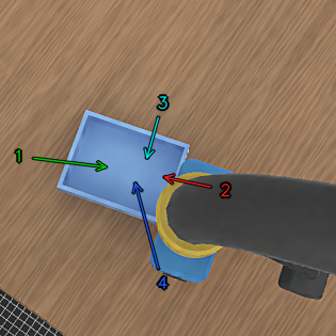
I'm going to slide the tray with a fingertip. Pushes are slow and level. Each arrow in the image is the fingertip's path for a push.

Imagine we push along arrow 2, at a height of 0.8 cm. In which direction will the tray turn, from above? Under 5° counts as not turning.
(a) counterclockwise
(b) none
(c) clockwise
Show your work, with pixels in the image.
The push goes from [210, 187] to [164, 177].
In the image, it goes mostly left.
The center of mass is at [124, 169].
The push's line passes through the center of mass.
Pushing left, through the center of mass, slides it with almost no turn.
Answer: b
